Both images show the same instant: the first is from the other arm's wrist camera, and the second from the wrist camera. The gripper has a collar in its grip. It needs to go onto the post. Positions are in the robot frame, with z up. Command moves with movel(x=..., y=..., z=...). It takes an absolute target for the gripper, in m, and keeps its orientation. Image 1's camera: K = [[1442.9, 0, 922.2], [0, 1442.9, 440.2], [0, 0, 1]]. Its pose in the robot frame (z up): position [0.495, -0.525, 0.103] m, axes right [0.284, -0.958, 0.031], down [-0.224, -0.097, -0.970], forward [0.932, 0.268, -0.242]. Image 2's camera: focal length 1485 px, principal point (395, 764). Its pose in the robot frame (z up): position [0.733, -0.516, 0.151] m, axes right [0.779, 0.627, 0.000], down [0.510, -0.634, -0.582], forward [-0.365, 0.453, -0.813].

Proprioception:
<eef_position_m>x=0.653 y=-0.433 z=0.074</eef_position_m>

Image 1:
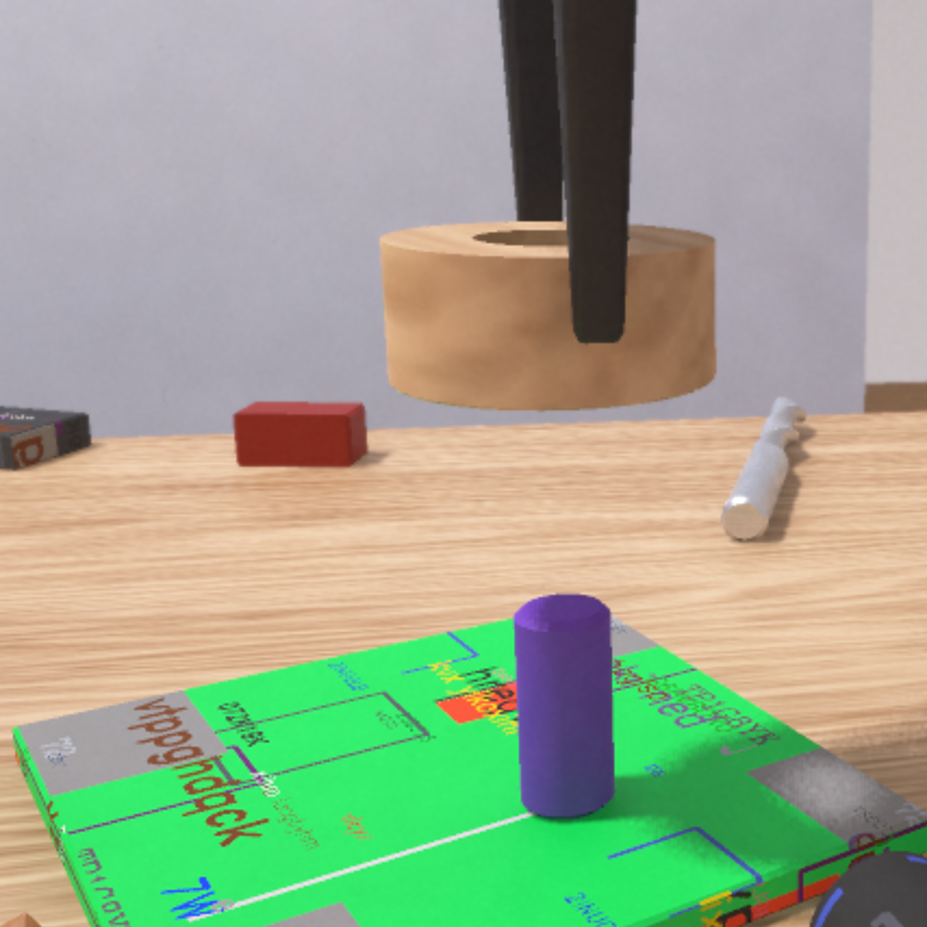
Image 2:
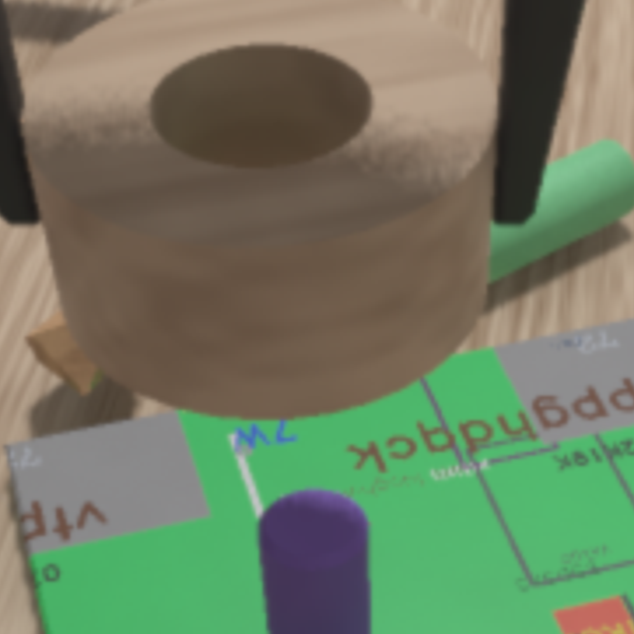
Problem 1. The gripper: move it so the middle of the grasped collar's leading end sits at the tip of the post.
movel(x=0.655, y=-0.432, z=0.043)
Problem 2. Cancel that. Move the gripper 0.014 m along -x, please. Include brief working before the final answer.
Now at x=0.653 y=-0.433 z=0.074
Move by x=-0.014 y=0.000 z=0.000
x: 0.653 - 0.014 = 0.639
y: -0.433 + 0.000 = -0.433
z: 0.074 + 0.000 = 0.074
Answer: movel(x=0.639, y=-0.433, z=0.074)
